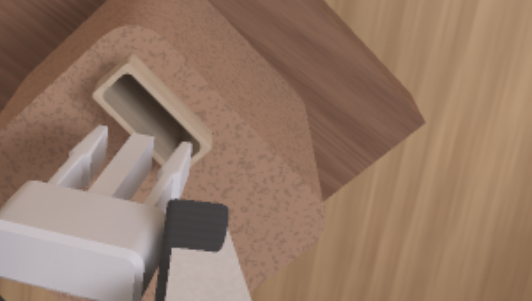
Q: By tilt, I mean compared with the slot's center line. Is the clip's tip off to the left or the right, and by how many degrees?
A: The right, 9.9°

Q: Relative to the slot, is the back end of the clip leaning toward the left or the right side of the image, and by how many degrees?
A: Toward the left side, 9.9 degrees

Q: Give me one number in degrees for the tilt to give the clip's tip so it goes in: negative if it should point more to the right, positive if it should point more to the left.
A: +9.9°

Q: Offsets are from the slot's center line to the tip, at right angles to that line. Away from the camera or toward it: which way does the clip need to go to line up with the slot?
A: toward

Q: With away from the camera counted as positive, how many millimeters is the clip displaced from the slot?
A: 2.2 mm

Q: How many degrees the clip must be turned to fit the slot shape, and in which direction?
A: 40.8° clockwise
